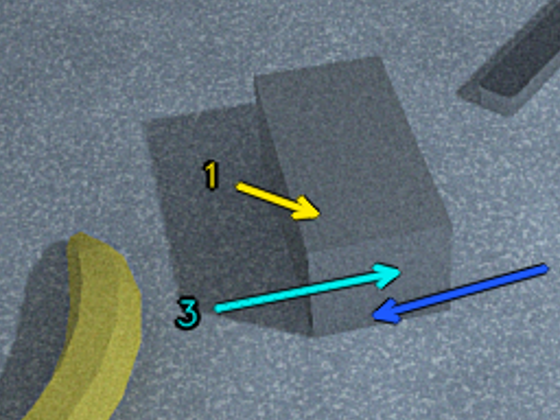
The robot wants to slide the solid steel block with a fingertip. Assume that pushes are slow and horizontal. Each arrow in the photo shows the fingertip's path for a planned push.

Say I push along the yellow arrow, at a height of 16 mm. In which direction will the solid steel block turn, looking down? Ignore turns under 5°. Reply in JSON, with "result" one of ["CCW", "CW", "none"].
{"result": "CCW"}
